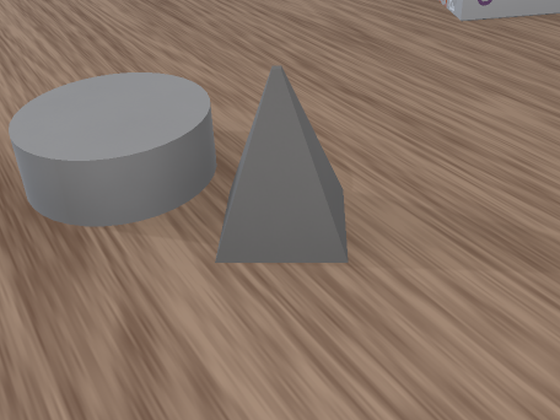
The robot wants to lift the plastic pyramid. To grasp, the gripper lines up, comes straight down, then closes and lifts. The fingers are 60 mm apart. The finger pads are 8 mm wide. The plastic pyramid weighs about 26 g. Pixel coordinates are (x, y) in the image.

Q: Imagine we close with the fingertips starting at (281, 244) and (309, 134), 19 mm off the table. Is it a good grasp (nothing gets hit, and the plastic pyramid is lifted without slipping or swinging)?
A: Yes.
